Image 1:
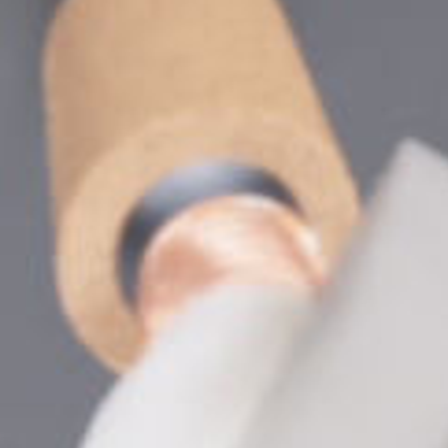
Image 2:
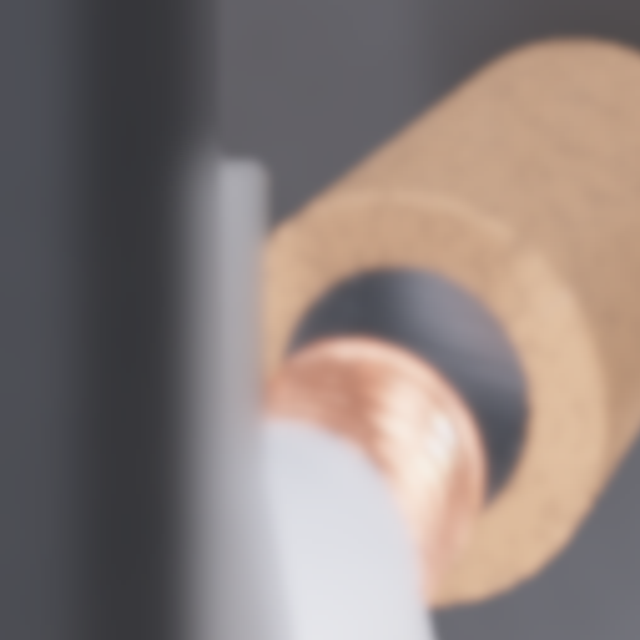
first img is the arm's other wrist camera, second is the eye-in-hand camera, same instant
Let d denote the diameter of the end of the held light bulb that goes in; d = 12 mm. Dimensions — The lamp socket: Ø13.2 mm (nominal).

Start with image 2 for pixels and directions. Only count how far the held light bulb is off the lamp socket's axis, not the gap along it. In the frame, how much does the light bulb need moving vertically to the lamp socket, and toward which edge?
1 mm, toward the top edge

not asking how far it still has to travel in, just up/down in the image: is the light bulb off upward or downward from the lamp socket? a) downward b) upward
a

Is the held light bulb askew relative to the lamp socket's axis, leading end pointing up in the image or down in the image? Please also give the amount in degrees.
Down, 1 degree
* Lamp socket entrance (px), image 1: [212, 252]
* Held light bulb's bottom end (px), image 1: [231, 281]
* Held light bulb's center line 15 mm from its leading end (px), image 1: [251, 407]
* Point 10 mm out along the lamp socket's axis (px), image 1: [230, 327]
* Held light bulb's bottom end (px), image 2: [363, 465]
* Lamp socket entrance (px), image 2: [403, 398]
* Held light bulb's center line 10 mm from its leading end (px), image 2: [296, 547]
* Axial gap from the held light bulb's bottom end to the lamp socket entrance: 6 mm
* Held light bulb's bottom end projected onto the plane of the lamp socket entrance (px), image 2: [404, 420]
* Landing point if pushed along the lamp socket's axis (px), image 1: [220, 238]

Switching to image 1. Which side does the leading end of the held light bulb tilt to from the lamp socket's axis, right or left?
Right

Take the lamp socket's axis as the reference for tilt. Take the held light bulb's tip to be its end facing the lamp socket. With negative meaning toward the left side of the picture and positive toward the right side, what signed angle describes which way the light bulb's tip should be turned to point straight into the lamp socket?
-2°

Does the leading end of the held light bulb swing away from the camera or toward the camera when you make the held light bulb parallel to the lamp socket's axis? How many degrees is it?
Toward, 1 degree
